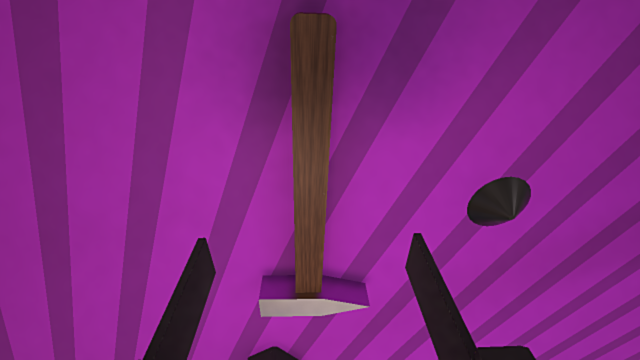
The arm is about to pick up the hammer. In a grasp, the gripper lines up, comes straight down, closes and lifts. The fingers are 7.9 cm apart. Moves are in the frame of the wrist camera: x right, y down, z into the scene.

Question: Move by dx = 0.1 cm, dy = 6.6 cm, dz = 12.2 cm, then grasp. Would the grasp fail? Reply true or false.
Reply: true

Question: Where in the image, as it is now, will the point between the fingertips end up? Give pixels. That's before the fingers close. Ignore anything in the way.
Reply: (316, 293)

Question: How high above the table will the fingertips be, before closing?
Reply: 1.2 cm

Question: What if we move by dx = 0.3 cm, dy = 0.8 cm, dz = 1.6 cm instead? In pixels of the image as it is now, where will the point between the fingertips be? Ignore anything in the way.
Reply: (317, 261)

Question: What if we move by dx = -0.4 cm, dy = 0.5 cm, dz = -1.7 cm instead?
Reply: (296, 280)

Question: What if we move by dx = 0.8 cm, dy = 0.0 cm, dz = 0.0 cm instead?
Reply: (331, 253)

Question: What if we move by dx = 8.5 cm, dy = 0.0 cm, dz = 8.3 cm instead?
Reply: (437, 222)
